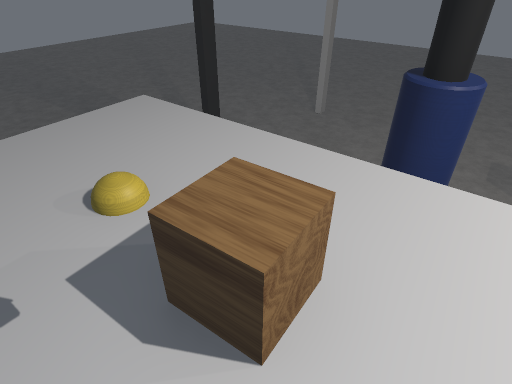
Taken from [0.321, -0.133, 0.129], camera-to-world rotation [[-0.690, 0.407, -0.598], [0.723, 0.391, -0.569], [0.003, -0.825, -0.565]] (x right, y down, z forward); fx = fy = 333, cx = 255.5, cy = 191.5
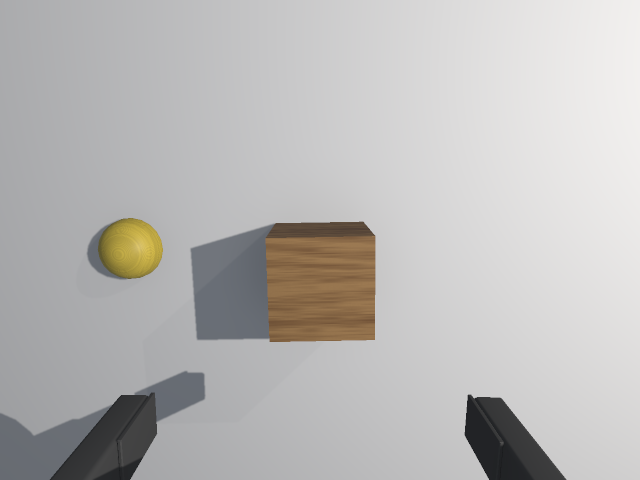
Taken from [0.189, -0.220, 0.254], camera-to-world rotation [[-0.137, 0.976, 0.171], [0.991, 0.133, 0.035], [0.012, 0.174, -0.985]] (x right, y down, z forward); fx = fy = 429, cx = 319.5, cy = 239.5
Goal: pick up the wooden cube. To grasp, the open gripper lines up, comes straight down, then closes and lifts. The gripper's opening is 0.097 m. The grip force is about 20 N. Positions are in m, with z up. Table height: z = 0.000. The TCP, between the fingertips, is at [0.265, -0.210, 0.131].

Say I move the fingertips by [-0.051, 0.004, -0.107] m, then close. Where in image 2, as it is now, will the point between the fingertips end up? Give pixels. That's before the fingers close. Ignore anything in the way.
[332, 214]

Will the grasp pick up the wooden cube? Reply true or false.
false

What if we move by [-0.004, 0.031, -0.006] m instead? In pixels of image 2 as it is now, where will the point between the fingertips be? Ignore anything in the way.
[408, 404]

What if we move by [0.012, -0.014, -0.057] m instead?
[278, 360]

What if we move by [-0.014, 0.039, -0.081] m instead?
[394, 303]

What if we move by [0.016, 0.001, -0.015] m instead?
[309, 430]

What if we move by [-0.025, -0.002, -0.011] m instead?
[316, 325]

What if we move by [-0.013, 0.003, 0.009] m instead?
[329, 389]

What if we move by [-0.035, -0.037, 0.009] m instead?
[194, 303]

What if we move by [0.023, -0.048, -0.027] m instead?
[178, 413]
